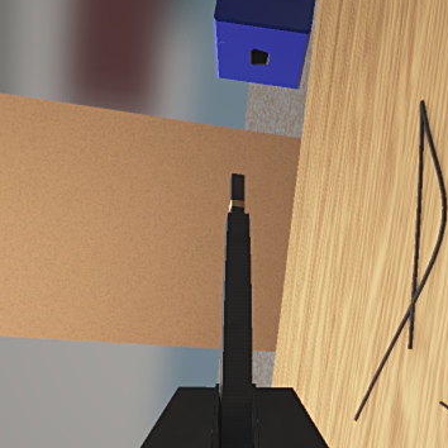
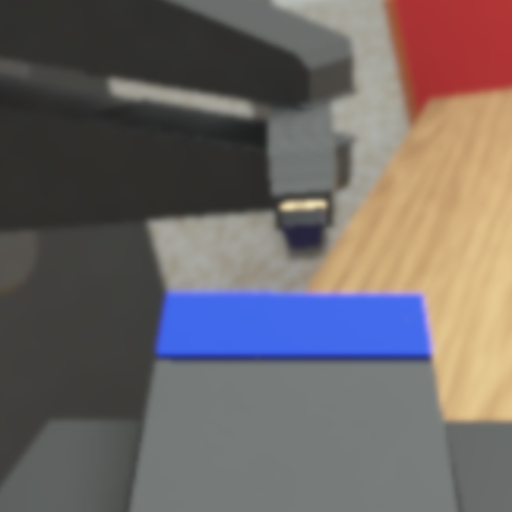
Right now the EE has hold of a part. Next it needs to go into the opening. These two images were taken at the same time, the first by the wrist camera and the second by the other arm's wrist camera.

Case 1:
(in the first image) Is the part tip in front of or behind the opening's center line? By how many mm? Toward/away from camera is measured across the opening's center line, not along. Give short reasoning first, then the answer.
The first image: tip at [237, 177], opening at [259, 57]
The second image: tip at [303, 236], opening at [295, 387]
Let g be the gap along the axis, d the offset away from the first image's camera, and s the offset to the right in the first image
s ≈ -0.5 mm
In the first image it looks 18.9 mm out along the axis: 0.84 g + 0.54 d = 18.9
In the second image it looks 0.6 mm across the axis (right is positive): 1.0 d + 0.06 s = 0.6
Solving: g = 22.1 mm, d = 0.6 mm
Answer: 0.6 mm behind

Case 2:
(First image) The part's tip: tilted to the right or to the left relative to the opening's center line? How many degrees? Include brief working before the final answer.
Tip at [237, 177]
30 mm back along its center line: [235, 357]
If it were straight, that would be at [208, 354]
The difference has a component of 27.1 px to the right
At about 6.31 px/mm, that's 27.1 / 6.31 = 4.3 mm
Its tail end leans asin(4.3 / 30) = 8° that way, so its tip points to the left
Answer: 8° left

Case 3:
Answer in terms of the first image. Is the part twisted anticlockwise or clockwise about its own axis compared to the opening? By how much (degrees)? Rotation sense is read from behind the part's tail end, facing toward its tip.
5° clockwise

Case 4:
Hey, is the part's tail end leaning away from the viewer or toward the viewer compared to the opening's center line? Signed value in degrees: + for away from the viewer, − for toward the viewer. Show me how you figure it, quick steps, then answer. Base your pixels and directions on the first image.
If it were straight, the part would be seen about 69° from end-on
It's seen about 68° from end-on
Its tail end leans 69 - 68 = 1° toward the viewer, so its tip points away from the viewer
Answer: -1
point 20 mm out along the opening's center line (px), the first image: [242, 164]
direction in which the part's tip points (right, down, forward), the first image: [0.01, -0.98, 0.18]
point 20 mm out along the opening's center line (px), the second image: [296, 253]
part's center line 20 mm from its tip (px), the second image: [303, 170]
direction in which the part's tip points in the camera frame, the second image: [0.00, 0.26, -0.97]
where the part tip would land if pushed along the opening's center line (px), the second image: [304, 381]
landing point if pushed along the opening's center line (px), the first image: [256, 59]
